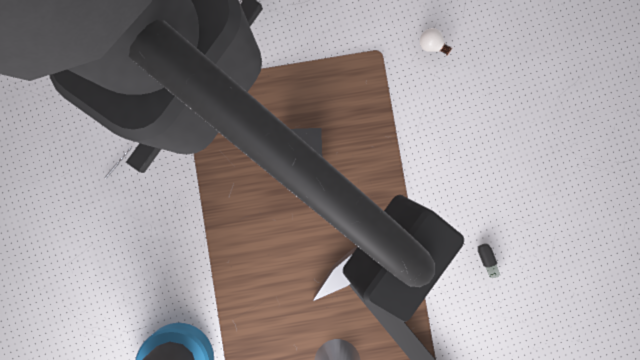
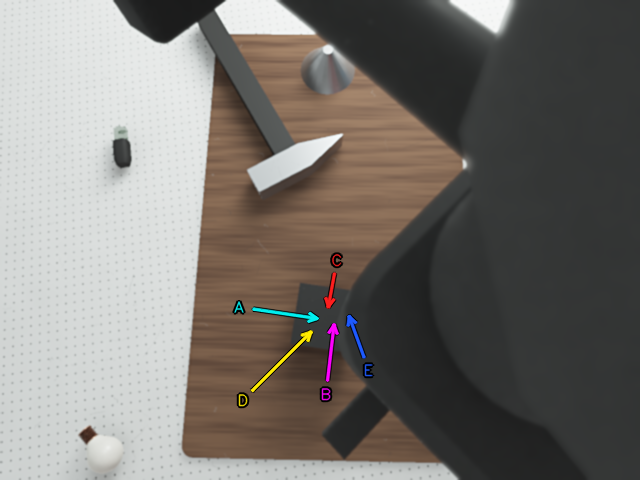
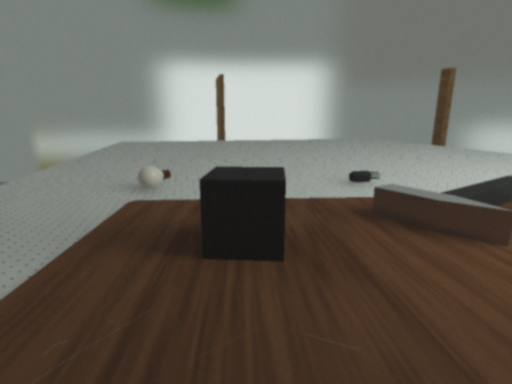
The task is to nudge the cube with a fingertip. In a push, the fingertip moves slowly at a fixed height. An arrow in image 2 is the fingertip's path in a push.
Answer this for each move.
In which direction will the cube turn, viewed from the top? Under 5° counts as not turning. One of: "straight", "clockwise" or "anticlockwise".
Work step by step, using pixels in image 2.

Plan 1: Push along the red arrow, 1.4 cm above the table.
Center of mass: (325, 318)
Path: (334, 273) to (328, 306)
Looking along the push, its line passes 0.1 cm left of the center of mass.
That leaves almost no lever to turn it.
Answer: straight
